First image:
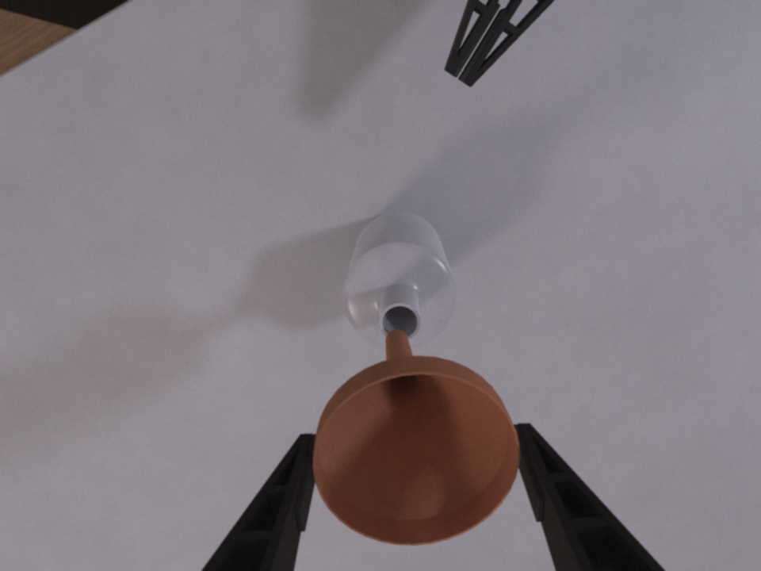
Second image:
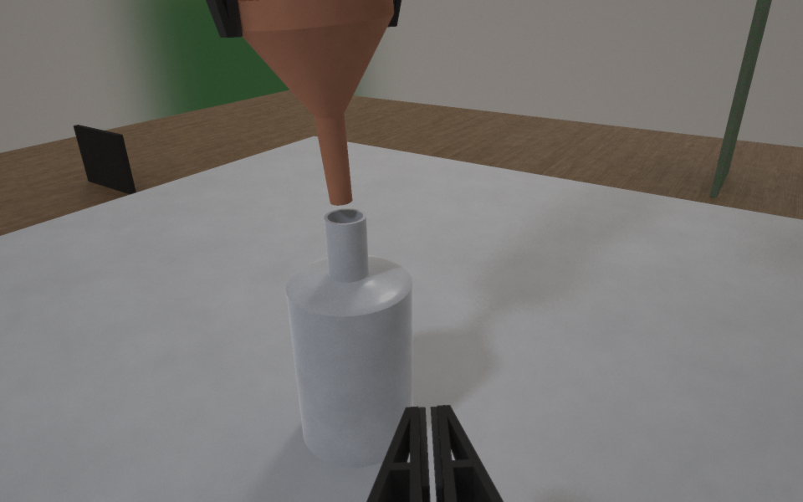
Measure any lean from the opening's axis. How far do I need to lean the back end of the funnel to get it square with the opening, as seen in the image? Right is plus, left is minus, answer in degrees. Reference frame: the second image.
4°

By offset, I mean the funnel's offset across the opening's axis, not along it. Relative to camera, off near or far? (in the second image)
Far

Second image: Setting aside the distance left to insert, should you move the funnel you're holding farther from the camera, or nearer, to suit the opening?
Nearer

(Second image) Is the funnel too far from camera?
Yes

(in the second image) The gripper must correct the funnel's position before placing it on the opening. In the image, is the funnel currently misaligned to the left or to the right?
To the left
